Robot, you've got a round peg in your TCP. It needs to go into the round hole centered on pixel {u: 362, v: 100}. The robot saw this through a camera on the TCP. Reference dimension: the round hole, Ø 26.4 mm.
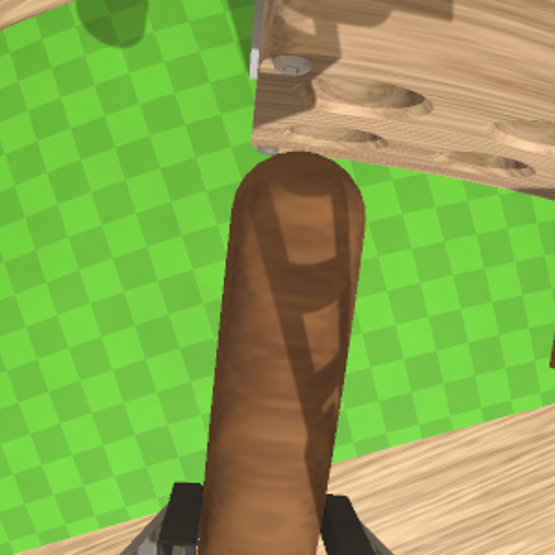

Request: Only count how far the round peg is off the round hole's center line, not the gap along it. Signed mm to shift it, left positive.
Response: -10.3 mm

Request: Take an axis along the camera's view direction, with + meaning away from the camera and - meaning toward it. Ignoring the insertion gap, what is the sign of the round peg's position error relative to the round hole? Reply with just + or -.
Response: -

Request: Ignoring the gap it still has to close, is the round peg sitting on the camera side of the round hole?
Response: Yes
